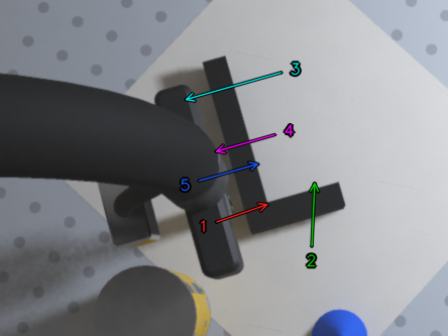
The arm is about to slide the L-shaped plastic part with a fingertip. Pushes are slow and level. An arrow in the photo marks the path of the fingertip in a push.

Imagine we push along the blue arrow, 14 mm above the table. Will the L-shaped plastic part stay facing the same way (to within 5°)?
Yes.
